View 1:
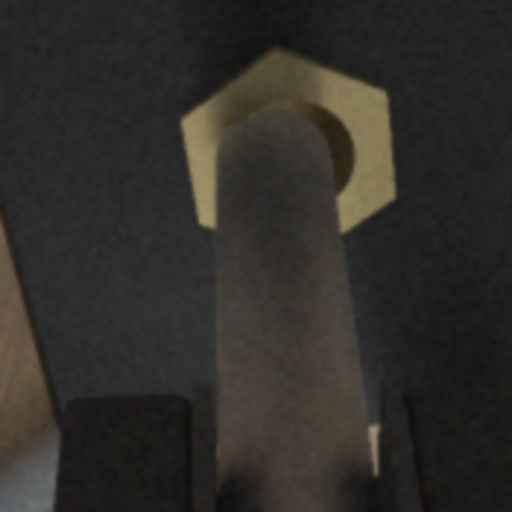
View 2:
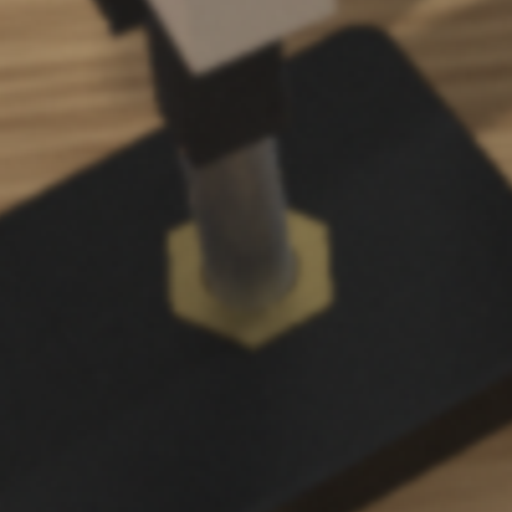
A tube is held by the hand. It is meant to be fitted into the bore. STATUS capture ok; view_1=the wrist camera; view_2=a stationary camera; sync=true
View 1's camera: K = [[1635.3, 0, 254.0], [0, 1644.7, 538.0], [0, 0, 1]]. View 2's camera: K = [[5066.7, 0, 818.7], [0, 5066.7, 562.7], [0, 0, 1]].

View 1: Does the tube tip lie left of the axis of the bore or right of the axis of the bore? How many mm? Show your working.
Leading end at (273, 164), bore at (290, 159)
Gap along the axis ≈ 2.1 mm
Pushed straight in, it lands at (272, 154)
Its miss has a component of 17.7 px left
Scale that way ≈ 9.55 px/mm
Offset = 17.7 / 9.55 = 1.9 mm
Final answer: Left, 1.9 mm

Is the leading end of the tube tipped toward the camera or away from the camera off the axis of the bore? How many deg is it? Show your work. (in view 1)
Leading end at (273, 164)
50 mm back along its center line: (293, 440)
If it were straight, that would be at (294, 475)
The difference has a component of 33.8 px toward the camera
At about 9.7 px/mm, that's 33.8 / 9.7 = 3.5 mm
Its back end leans asin(3.5 / 50) = 4° that way, so its leading end points away from the camera
Final answer: Away, 4 deg

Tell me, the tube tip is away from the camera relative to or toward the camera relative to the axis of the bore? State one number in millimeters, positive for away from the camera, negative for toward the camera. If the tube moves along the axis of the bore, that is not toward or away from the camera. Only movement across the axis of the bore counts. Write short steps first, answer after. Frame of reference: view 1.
View 1: leading end at (273, 164), bore at (290, 159)
View 2: leading end at (250, 272), bore at (249, 268)
Let g be the gap along the axis, d the offset away from view 1's camera, and s the offset to the right in view 1
s ≈ -1.9 mm
In view 1 it looks 0.3 mm out along the axis: 0.49 g + 0.87 d + 0.01 s = 0.3
In view 2 it looks 0.1 mm across the axis (right is positive): 0.89 d - 0.45 s = 0.1
Solving: g = 2.2 mm, d = -0.8 mm
Final answer: -0.8

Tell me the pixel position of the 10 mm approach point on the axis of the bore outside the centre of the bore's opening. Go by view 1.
(294, 209)

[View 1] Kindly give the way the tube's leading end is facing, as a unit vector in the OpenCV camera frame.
[-0.02, -0.62, 0.79]

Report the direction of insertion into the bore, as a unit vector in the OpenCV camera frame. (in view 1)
[-0.03, -0.67, 0.74]

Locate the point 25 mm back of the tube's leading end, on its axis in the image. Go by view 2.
(232, 175)

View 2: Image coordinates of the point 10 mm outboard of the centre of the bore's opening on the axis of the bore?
(247, 228)

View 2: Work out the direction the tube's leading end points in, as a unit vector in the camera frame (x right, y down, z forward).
[0.00, 0.46, 0.89]

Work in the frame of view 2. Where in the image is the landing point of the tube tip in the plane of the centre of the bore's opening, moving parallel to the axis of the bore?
(251, 280)
